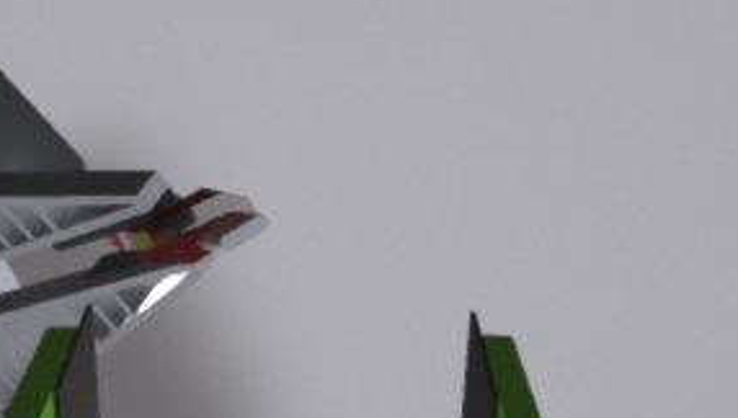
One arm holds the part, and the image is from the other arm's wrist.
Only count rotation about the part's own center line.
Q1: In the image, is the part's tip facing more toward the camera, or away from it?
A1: toward

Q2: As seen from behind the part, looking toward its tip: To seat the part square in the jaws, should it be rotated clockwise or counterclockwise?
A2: clockwise

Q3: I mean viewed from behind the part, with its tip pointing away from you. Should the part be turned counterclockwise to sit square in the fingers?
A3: no

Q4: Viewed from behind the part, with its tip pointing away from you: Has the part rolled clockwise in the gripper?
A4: no
